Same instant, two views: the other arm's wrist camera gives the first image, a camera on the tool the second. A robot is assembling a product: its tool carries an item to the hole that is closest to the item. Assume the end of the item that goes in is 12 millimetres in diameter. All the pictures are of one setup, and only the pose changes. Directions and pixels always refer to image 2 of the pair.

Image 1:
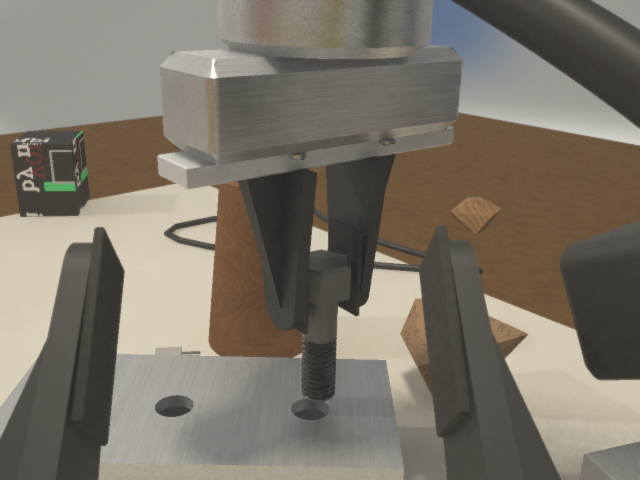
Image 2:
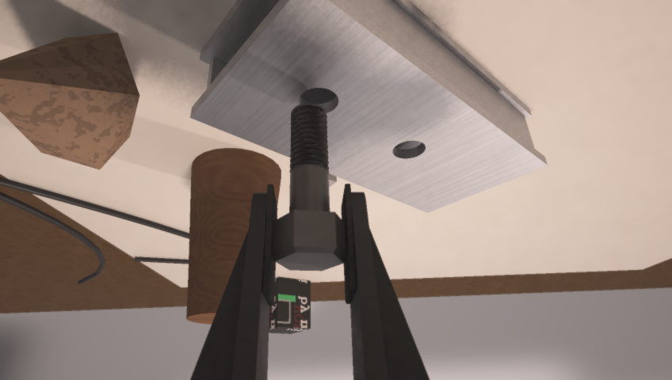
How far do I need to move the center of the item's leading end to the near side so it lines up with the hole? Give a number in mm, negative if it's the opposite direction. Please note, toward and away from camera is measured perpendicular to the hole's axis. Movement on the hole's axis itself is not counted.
-0.1
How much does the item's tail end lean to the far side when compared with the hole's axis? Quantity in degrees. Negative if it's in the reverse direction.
0.0
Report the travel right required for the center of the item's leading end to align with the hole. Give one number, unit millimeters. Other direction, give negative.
3.3
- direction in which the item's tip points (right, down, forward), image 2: [-0.03, -0.90, 0.44]

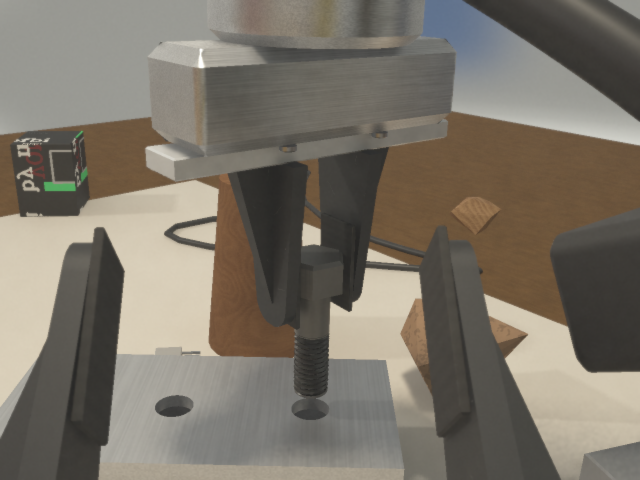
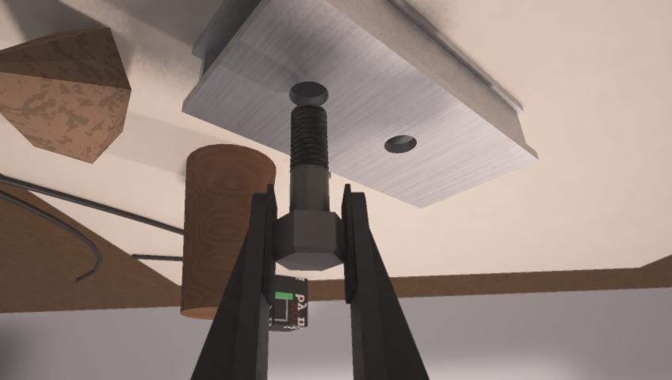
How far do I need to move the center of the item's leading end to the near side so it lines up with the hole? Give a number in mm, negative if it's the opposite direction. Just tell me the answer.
0.0
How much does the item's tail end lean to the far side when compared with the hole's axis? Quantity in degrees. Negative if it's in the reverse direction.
0.0
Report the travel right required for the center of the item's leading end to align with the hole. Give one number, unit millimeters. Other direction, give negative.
0.0
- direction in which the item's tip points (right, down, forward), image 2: [-0.03, -0.90, 0.44]
